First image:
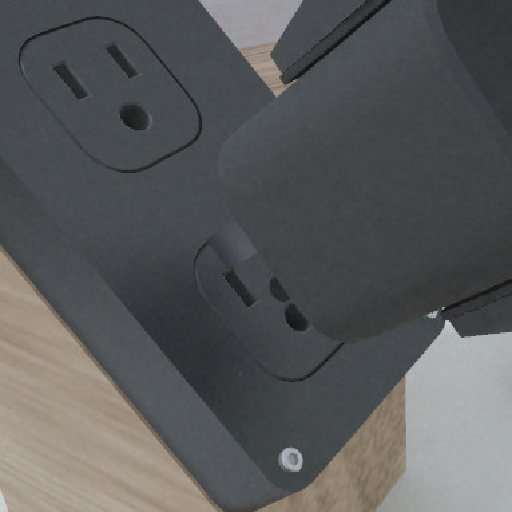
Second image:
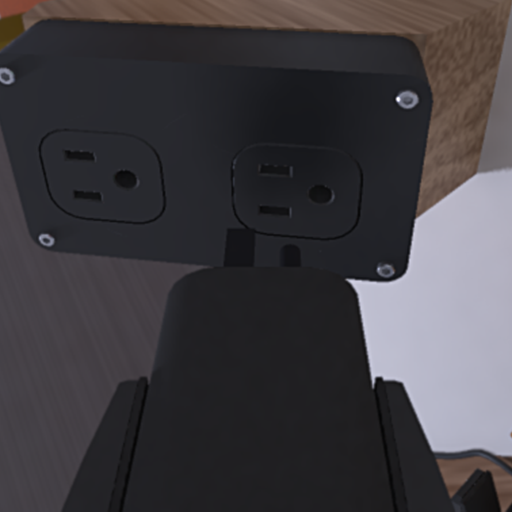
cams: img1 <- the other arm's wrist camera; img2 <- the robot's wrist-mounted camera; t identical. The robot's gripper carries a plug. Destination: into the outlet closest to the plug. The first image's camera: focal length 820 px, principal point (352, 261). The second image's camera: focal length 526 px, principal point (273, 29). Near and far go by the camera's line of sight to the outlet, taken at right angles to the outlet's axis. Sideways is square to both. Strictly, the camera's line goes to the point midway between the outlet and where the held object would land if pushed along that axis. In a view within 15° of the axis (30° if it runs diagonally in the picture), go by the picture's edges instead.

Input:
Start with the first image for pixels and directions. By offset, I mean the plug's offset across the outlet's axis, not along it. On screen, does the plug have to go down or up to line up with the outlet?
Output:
Down

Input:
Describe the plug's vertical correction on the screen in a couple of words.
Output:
Move it down

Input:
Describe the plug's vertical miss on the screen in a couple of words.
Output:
Too far up

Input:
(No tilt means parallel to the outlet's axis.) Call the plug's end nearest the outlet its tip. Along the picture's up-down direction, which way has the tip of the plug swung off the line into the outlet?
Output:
Upward

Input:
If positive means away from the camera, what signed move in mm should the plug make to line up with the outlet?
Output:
+7.8 mm

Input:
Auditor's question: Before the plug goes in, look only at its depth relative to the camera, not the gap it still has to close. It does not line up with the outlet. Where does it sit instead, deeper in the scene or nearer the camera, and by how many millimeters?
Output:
Nearer the camera, 7.8 mm
